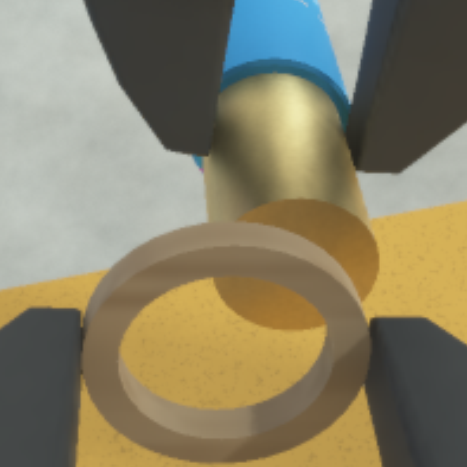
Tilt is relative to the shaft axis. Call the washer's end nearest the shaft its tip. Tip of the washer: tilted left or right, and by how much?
Left by 2°
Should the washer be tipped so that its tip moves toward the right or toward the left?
Its tip should move toward the right.
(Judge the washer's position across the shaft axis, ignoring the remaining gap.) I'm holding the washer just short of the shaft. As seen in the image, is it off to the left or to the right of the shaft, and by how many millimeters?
To the left, 9 mm
